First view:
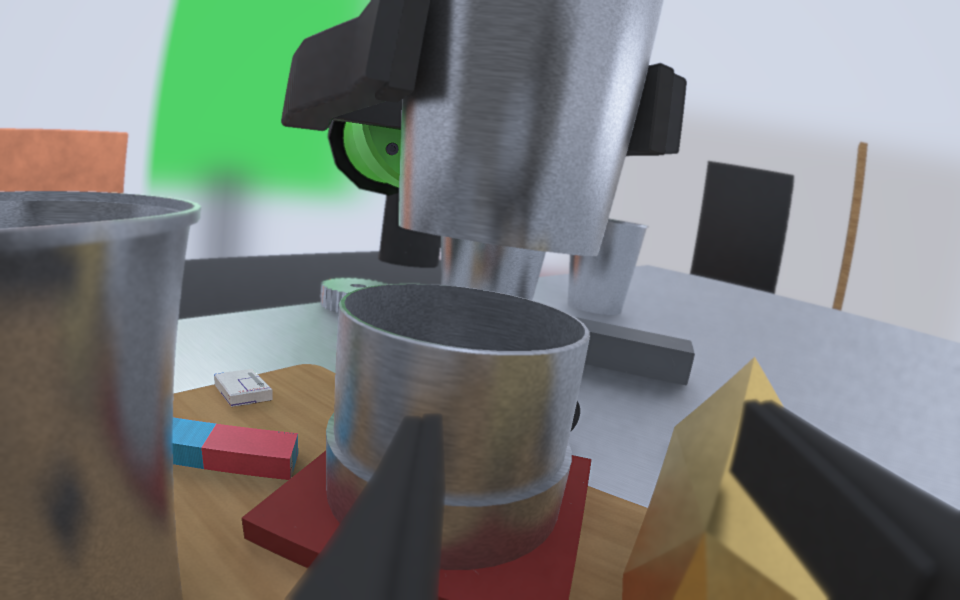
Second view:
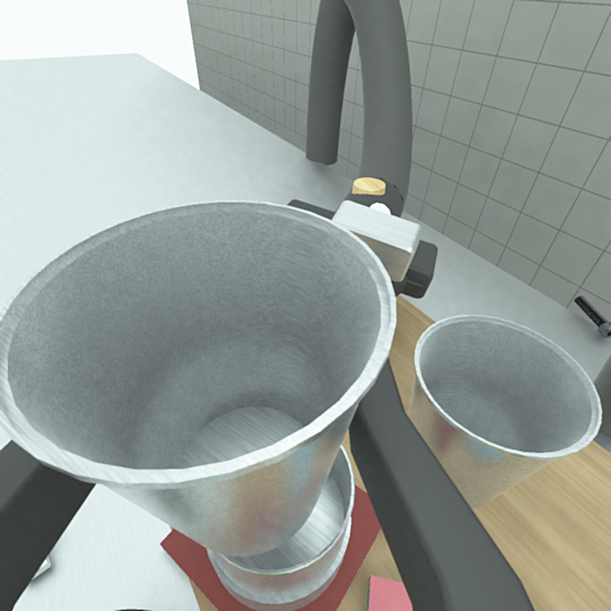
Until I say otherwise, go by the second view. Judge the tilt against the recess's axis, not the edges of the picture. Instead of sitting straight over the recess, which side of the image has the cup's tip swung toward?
Right
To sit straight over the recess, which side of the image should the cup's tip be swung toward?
Left
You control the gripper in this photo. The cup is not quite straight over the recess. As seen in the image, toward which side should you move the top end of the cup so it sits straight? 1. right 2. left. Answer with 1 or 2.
1
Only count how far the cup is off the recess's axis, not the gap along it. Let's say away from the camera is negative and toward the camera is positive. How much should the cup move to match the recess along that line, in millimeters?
-3.1 mm
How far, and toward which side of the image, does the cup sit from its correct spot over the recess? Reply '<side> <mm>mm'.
left 9.3mm
